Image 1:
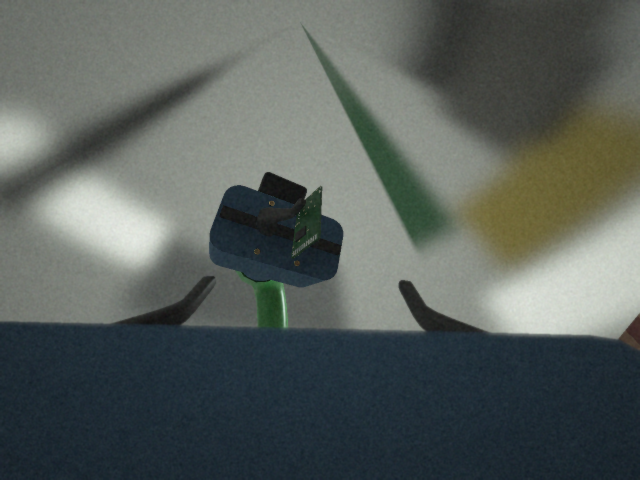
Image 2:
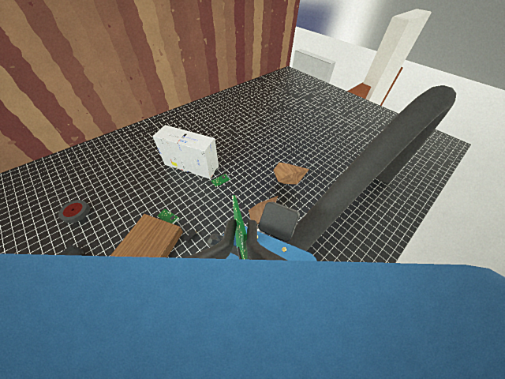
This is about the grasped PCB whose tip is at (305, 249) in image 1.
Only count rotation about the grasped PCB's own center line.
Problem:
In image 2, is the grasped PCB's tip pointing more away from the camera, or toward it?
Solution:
Away
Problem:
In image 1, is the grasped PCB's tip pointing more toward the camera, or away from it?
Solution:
Toward
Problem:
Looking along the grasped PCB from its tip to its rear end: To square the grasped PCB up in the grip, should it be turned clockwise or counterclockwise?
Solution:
Counterclockwise
